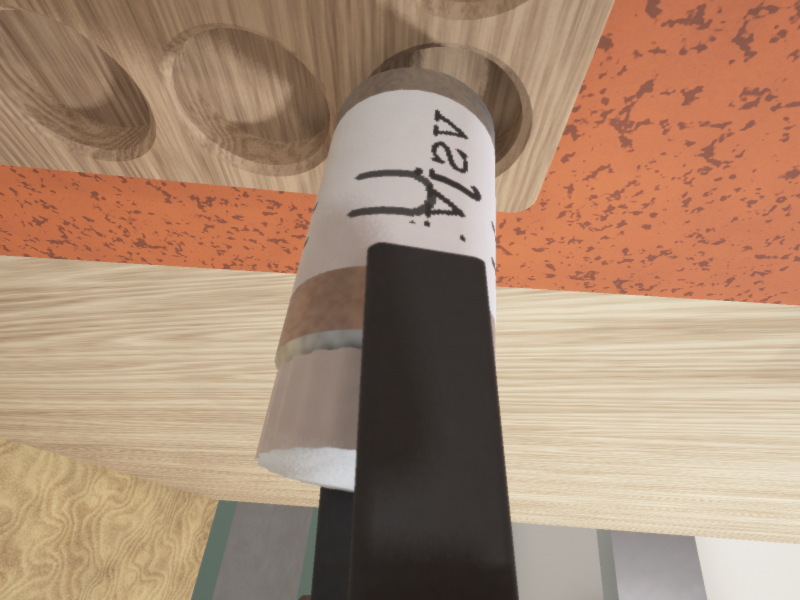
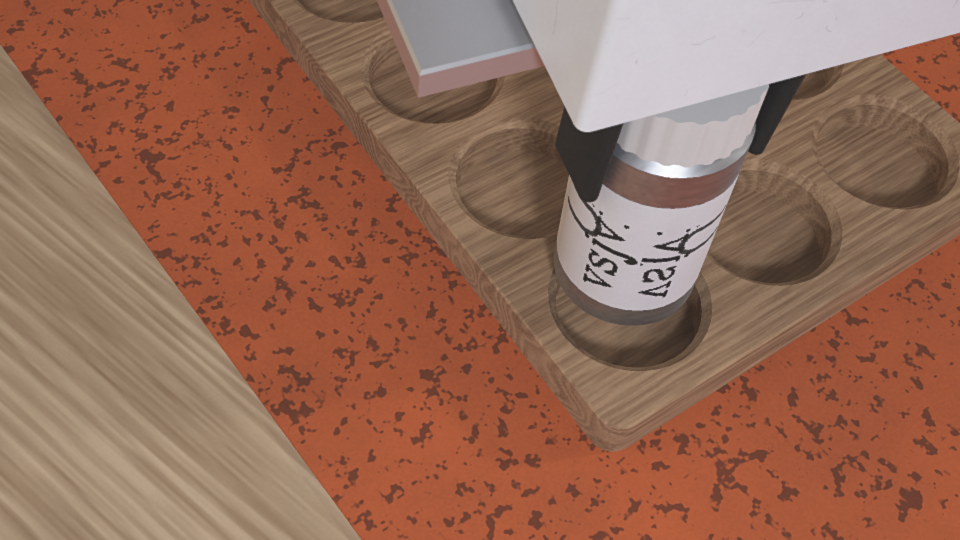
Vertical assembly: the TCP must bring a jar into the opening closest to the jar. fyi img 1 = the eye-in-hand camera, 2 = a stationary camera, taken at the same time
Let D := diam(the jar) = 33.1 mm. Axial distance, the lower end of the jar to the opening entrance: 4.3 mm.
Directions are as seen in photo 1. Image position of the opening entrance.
(441, 129)
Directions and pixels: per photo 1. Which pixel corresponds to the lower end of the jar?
(415, 134)
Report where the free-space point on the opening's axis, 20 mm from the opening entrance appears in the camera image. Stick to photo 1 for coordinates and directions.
(436, 195)
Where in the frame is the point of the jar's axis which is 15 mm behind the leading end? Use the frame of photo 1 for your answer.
(409, 185)
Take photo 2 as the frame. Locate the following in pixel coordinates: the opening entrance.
(630, 298)
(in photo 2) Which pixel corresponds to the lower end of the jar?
(623, 268)
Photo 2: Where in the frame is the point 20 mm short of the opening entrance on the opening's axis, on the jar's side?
(645, 250)
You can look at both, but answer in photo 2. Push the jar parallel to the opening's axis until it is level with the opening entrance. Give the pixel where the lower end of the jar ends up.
(620, 278)
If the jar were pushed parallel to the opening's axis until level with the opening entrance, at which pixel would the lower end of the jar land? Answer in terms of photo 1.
(417, 121)
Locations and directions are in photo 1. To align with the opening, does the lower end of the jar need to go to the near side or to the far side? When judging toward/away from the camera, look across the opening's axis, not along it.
far side
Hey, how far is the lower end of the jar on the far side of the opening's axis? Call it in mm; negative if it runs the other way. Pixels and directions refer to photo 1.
-1.3
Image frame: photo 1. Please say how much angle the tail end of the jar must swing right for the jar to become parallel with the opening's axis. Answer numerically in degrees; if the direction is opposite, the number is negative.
0
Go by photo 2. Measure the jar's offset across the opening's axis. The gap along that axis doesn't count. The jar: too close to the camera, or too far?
Too far
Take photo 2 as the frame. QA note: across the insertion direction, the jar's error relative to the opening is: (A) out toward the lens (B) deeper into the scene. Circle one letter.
B
